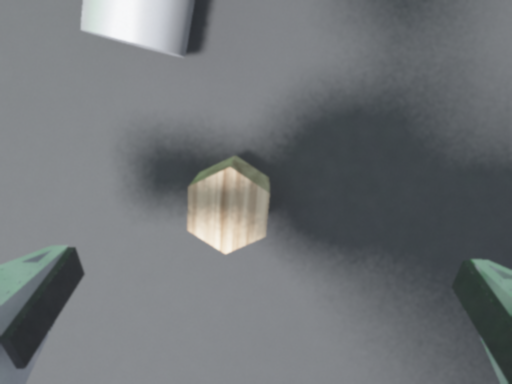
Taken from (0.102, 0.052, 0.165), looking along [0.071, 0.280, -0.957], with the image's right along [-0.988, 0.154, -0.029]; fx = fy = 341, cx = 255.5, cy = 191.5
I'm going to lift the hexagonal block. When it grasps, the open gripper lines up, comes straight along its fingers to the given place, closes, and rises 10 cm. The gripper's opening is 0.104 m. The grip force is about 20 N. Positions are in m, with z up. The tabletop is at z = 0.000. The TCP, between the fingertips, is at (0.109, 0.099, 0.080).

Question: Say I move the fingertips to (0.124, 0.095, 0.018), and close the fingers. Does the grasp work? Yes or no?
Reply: Yes
